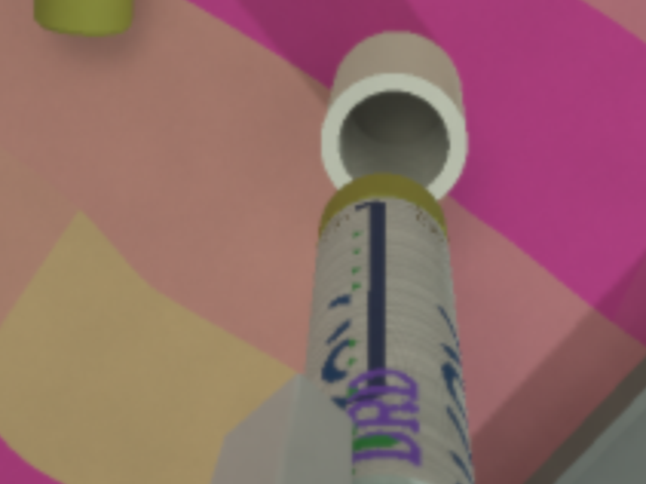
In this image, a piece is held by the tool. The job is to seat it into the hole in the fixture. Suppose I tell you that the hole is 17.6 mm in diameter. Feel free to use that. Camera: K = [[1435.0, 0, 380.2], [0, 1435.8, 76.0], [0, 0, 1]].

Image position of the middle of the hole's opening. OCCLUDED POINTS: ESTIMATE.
(393, 144)

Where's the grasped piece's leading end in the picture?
(382, 229)

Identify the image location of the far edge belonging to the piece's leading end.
(379, 280)

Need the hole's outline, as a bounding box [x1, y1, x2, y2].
[338, 90, 449, 197]

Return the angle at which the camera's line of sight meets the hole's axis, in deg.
16

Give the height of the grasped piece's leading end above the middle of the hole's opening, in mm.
38

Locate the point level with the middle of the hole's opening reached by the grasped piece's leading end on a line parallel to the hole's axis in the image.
(388, 149)

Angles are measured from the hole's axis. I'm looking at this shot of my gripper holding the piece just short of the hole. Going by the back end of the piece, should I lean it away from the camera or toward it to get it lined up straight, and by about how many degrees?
Toward the camera, 4°

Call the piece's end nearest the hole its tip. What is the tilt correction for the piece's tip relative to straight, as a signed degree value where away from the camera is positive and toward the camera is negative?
+4°
